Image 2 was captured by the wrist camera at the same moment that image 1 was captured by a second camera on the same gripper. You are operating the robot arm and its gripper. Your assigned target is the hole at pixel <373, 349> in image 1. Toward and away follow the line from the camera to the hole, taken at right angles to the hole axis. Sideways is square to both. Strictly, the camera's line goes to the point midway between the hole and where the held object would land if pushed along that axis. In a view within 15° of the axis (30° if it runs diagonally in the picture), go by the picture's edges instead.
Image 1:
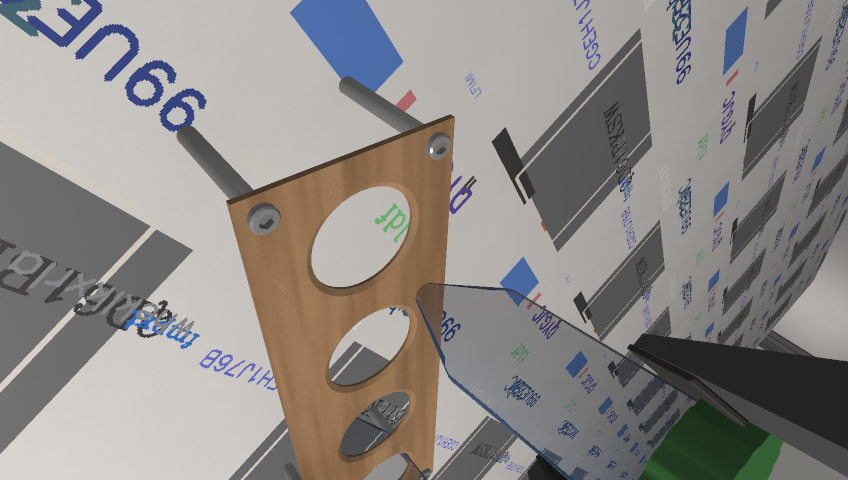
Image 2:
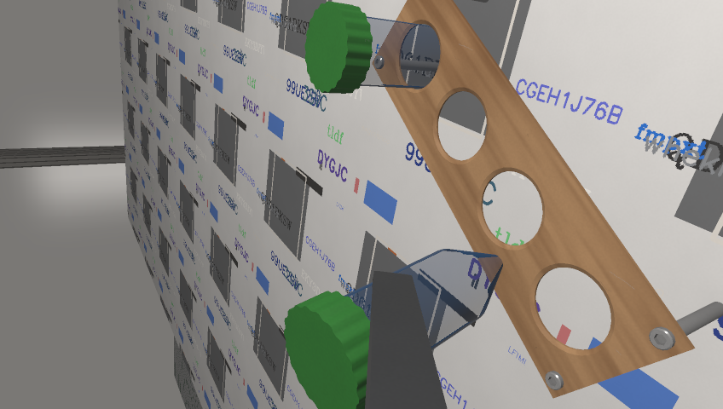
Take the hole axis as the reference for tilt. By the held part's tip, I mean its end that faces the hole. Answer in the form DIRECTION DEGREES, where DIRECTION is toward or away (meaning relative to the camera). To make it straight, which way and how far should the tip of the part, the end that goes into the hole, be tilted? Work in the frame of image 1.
toward 10
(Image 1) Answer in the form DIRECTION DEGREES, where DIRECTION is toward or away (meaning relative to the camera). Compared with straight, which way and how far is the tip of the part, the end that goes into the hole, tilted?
away 10
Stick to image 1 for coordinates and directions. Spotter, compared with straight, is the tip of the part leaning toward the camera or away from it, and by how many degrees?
Away from the camera, 10°
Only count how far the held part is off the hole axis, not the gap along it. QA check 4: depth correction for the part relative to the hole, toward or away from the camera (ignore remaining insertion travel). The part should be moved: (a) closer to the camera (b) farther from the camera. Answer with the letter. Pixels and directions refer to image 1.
b
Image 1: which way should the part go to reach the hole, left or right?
left
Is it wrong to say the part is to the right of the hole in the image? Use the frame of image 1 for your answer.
No
